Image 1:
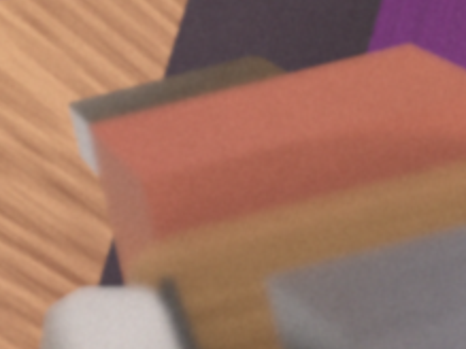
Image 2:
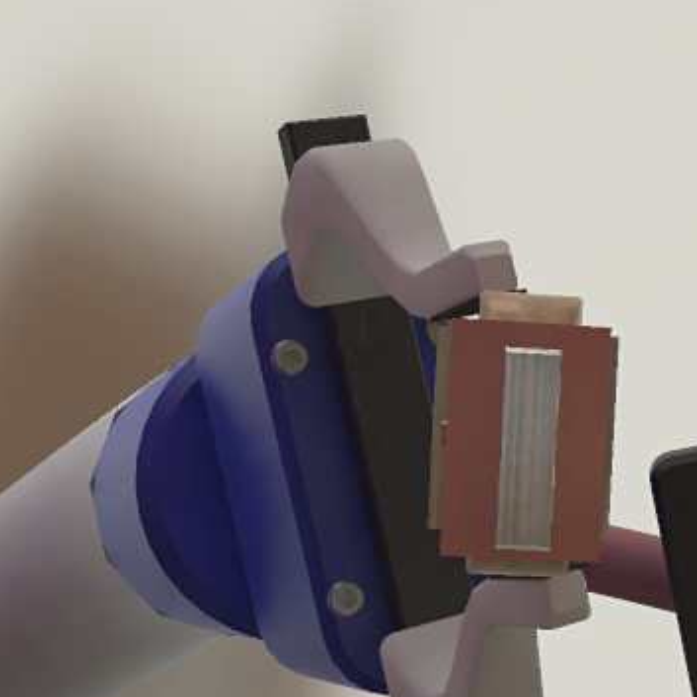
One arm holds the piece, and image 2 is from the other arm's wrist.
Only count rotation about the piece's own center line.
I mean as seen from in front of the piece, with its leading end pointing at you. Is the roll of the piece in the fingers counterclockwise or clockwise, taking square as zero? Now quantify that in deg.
Clockwise, 16 degrees
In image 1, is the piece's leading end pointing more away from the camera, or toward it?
Away
